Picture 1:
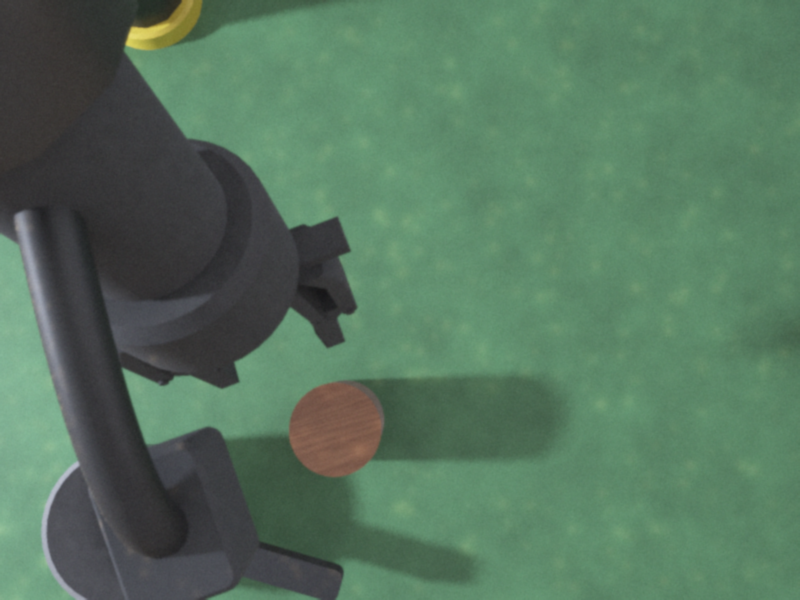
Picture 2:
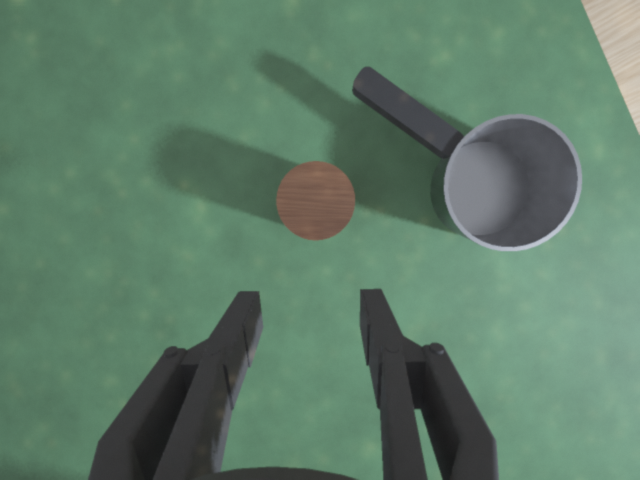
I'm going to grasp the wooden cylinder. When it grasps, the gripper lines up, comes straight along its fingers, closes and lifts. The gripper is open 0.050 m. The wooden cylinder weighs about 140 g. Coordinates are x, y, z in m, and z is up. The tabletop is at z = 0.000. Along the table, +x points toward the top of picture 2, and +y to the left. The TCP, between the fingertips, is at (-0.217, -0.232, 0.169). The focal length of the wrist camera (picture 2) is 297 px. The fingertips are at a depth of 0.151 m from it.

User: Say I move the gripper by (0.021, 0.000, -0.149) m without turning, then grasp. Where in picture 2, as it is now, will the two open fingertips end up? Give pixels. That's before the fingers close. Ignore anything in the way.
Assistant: (294, 241) and (344, 240)

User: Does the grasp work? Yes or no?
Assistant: No

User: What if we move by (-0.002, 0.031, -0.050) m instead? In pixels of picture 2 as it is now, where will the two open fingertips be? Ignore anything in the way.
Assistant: (232, 288) and (306, 287)

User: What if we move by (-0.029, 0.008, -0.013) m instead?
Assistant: (253, 352) and (342, 351)

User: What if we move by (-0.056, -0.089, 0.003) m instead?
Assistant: (434, 419) and (534, 419)

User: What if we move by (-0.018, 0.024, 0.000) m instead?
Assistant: (215, 343) and (311, 341)
